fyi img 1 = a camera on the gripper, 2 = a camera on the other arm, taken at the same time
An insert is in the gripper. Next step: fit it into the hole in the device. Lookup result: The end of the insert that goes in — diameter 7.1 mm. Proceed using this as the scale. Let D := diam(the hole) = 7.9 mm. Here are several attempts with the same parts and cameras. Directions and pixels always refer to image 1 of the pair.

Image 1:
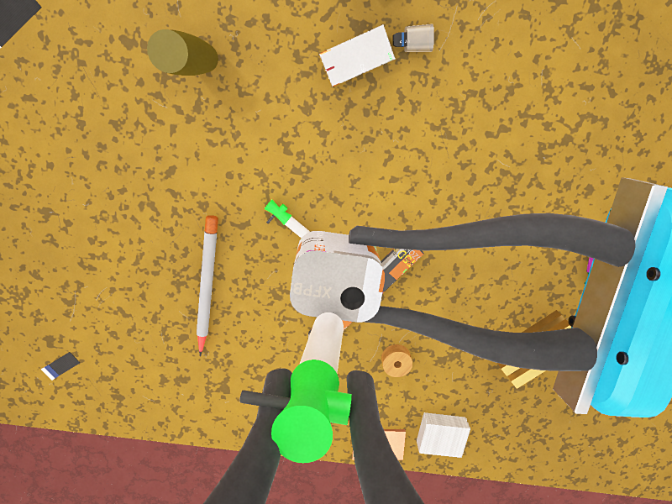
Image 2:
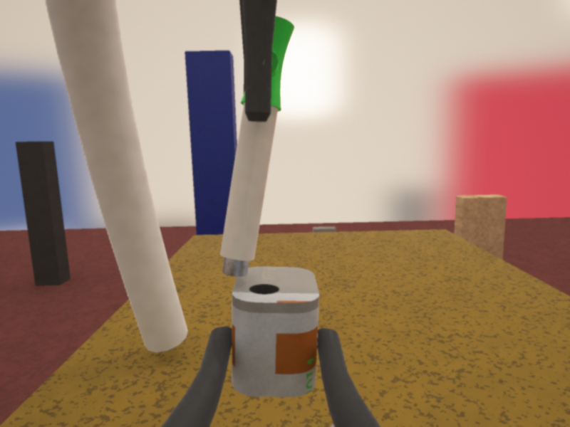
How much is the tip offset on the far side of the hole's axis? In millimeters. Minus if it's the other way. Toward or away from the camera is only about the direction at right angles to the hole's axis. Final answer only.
7.3
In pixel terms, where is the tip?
(329, 322)

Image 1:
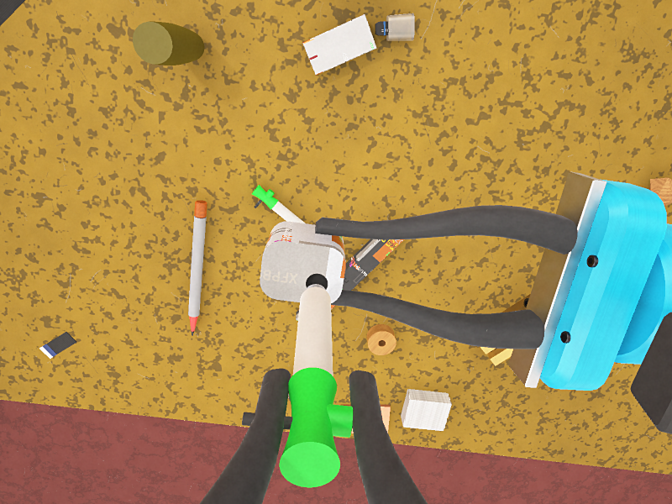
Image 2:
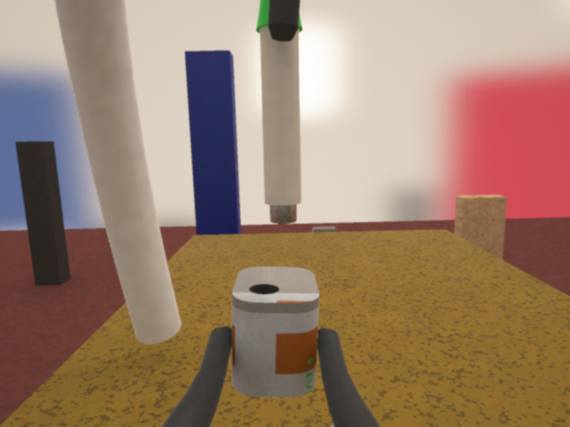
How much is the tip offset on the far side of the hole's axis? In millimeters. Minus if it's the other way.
-4.7
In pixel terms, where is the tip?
(315, 293)

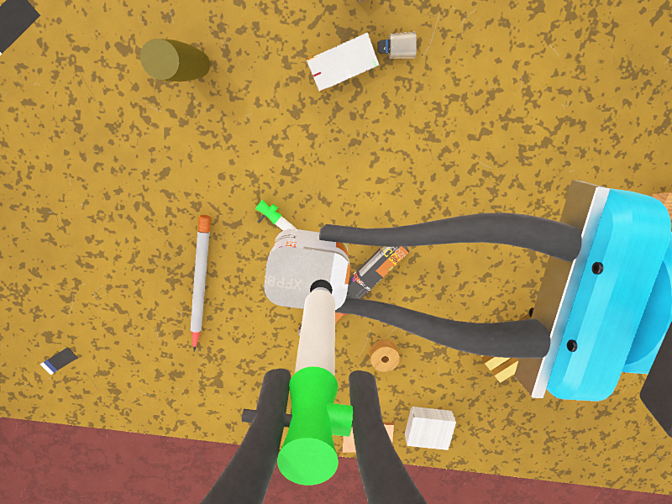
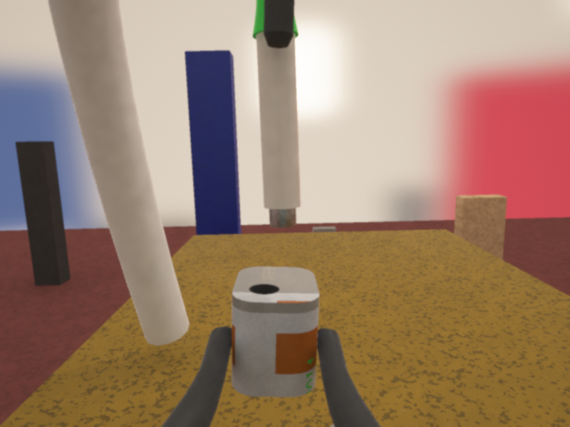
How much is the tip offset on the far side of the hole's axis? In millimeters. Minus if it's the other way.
-4.7
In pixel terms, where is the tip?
(320, 296)

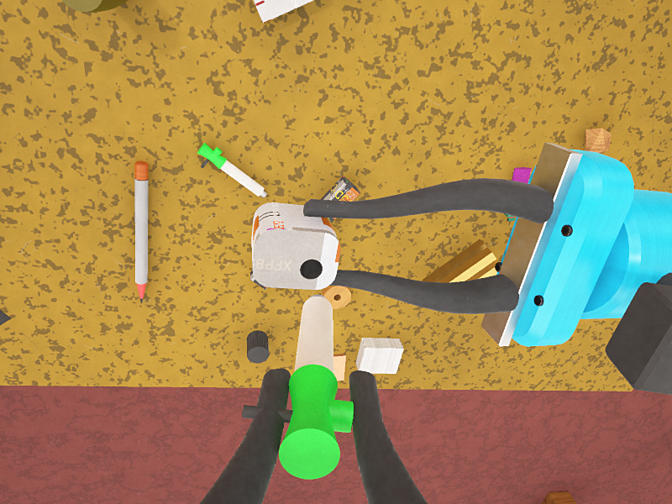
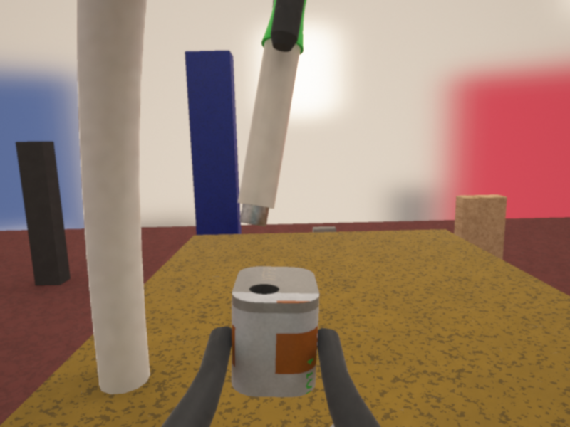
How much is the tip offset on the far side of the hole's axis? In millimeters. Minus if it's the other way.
3.2
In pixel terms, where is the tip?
(317, 304)

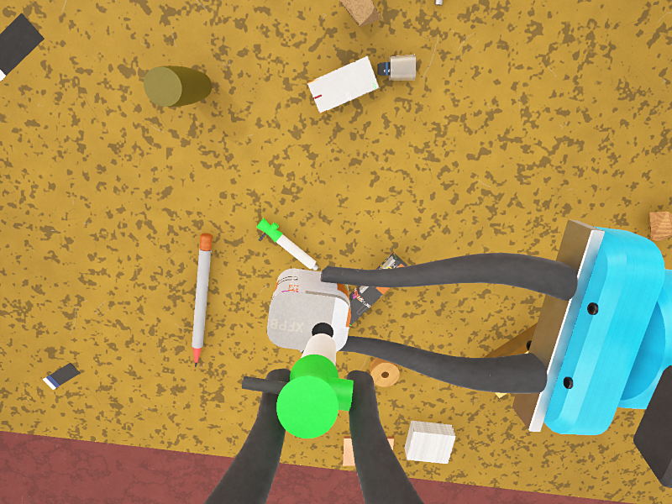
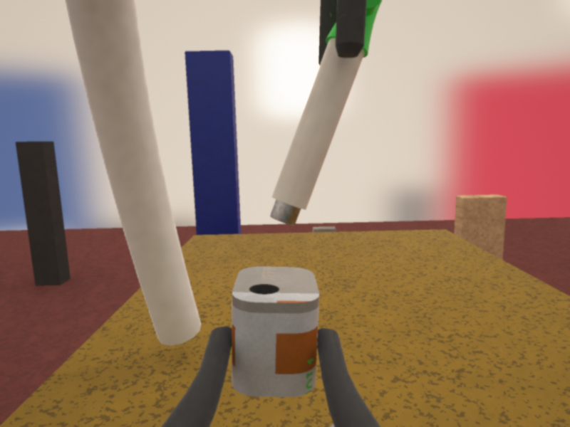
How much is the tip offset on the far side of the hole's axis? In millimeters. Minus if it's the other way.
-4.4
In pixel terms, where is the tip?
(322, 346)
